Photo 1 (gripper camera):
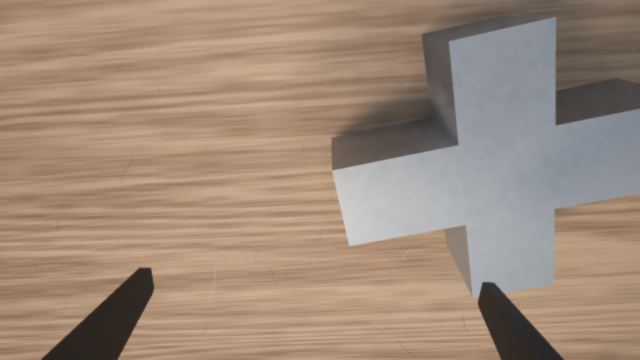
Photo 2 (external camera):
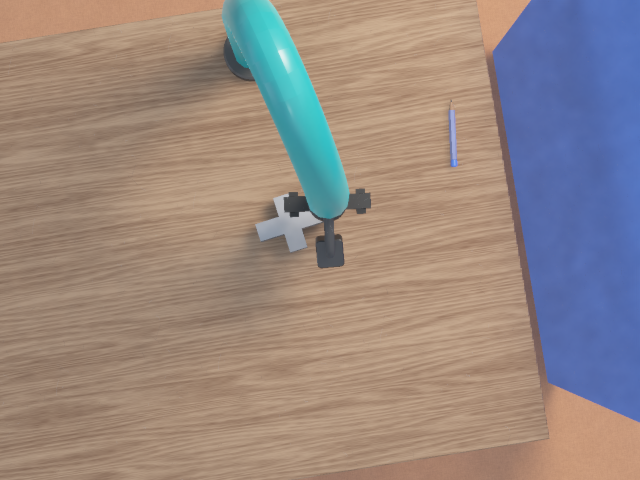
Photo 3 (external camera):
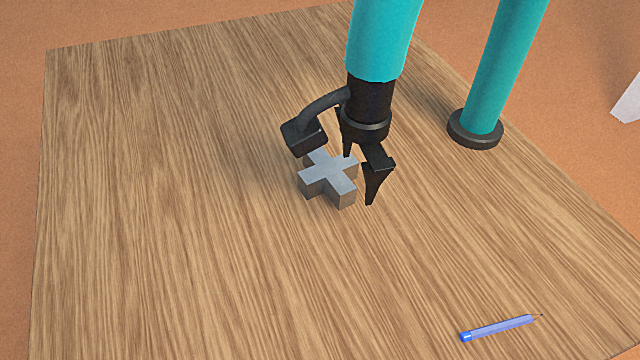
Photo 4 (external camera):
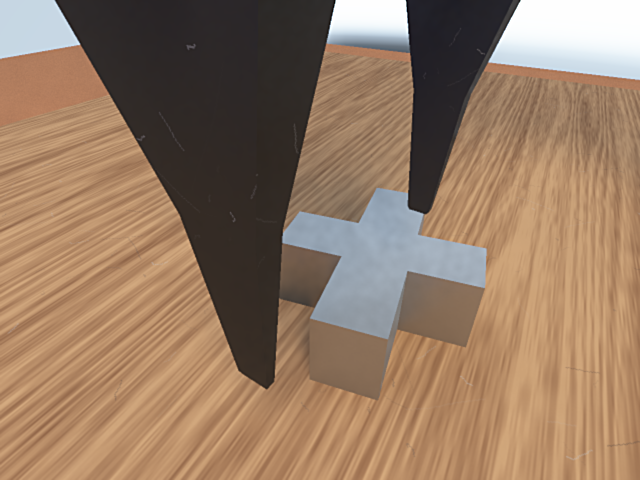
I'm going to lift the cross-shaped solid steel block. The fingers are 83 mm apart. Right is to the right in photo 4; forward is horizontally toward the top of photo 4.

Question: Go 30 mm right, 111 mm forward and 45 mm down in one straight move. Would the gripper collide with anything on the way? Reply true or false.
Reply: true
